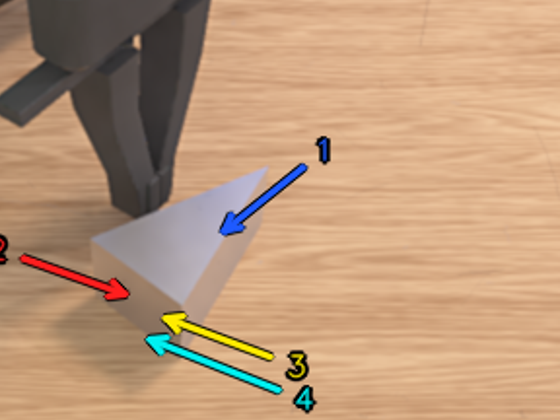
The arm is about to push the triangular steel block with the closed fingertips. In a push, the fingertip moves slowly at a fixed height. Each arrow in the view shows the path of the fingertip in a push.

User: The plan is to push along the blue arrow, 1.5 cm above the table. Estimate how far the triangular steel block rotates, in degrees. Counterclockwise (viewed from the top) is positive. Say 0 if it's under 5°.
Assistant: 0
